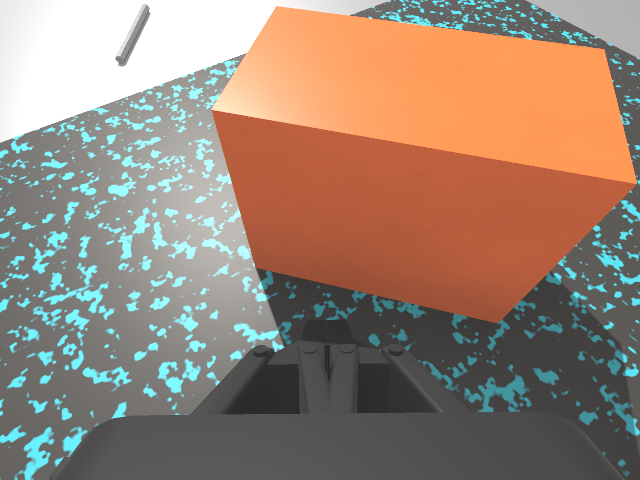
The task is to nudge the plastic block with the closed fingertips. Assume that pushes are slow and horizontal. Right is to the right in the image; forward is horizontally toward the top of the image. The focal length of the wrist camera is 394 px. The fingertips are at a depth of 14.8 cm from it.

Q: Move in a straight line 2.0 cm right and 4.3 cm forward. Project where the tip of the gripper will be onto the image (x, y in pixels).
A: (371, 247)

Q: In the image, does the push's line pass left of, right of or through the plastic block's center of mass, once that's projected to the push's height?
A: Through it

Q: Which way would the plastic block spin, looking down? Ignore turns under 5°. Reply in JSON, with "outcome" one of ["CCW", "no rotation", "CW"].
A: {"outcome": "no rotation"}

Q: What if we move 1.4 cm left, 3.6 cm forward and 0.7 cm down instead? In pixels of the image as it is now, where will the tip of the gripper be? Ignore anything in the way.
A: (294, 268)

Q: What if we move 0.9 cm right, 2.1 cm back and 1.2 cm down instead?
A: (351, 409)

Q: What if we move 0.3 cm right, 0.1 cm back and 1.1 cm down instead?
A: (334, 355)

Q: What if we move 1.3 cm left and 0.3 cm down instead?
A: (293, 346)
